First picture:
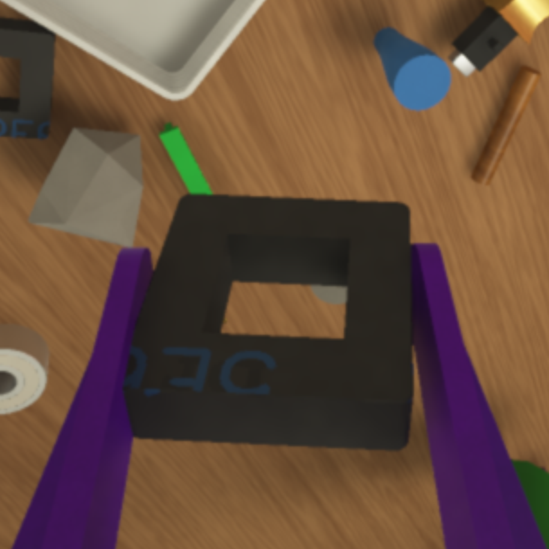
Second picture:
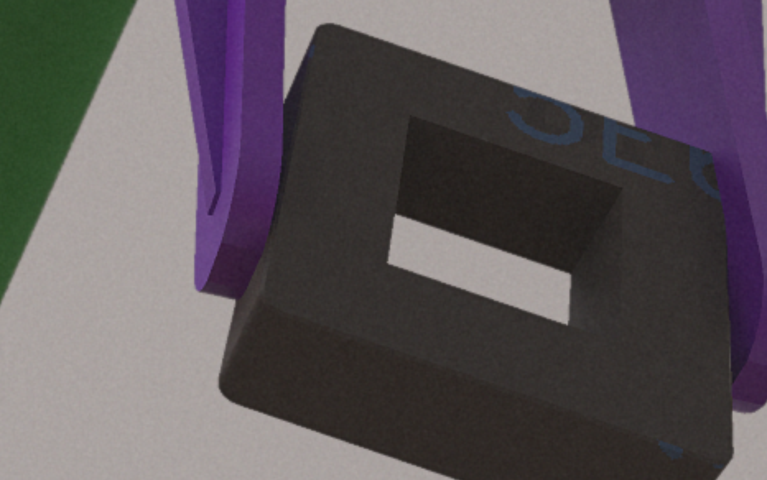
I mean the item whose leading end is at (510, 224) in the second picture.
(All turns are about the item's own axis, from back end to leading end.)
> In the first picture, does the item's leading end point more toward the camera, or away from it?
Toward
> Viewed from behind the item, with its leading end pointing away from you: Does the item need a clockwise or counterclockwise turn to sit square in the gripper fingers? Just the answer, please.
Clockwise
